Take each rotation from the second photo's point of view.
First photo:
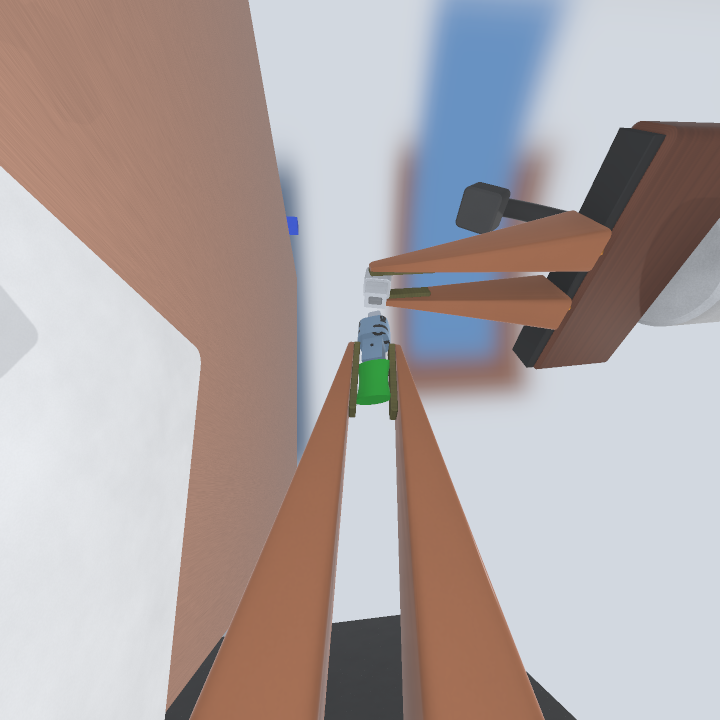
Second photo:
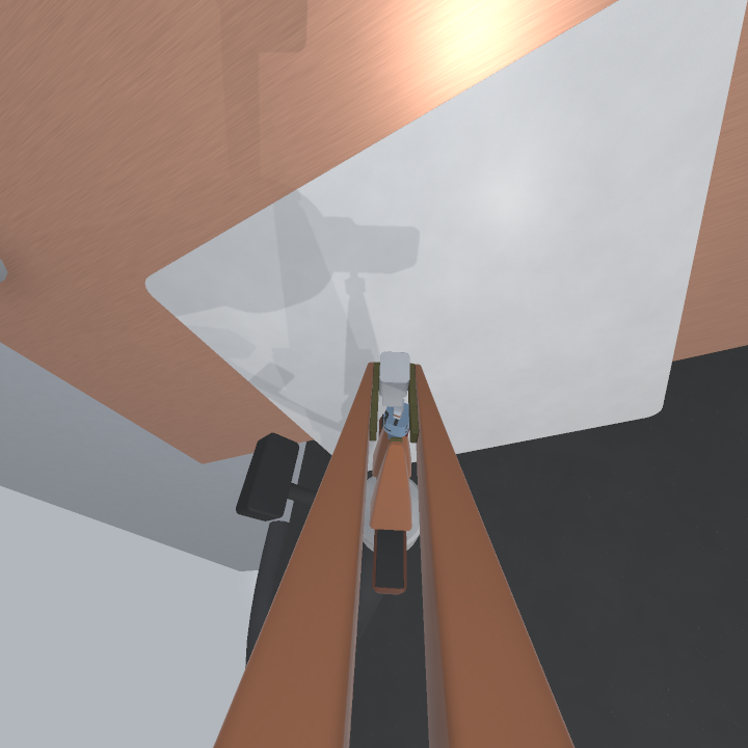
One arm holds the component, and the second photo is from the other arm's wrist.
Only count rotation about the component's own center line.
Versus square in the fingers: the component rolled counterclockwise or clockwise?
clockwise

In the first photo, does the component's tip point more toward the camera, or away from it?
away
